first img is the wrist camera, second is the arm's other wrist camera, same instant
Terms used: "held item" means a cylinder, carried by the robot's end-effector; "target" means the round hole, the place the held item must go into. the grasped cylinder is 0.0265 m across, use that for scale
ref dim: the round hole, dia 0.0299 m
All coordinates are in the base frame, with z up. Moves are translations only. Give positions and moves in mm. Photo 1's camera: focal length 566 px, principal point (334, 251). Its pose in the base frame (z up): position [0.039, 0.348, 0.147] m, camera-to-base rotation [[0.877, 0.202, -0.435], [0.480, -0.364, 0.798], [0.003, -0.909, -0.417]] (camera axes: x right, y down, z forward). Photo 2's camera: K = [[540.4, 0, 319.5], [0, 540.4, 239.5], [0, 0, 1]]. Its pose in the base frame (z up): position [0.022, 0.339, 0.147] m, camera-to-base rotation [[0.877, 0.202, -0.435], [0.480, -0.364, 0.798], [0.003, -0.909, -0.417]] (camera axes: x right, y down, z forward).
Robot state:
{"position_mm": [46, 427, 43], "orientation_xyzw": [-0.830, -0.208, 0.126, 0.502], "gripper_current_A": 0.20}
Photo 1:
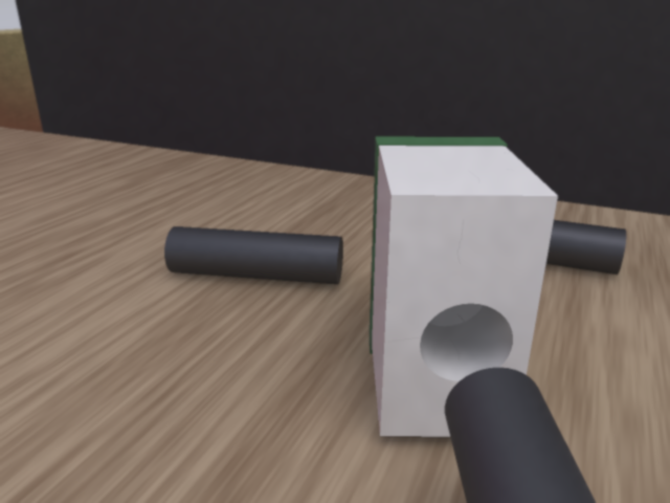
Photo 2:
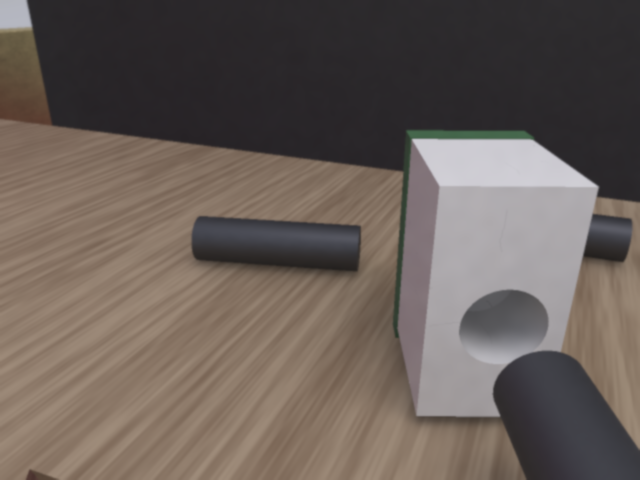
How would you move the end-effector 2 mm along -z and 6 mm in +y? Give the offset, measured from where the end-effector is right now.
[0, 6, -2]
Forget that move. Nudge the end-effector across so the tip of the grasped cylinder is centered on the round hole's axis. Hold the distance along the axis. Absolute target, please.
[45, 426, 43]
